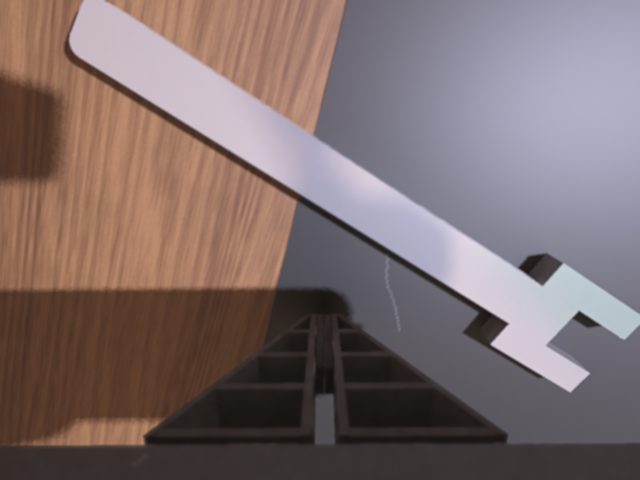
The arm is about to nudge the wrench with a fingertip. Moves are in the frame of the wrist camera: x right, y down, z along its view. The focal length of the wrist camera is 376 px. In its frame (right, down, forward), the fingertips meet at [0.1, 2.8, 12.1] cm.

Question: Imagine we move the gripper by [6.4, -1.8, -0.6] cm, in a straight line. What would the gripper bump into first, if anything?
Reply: The wrench

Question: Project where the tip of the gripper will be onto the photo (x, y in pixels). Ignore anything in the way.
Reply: [533, 270]

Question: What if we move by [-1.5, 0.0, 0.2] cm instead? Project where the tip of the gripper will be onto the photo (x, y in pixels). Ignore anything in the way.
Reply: [277, 325]
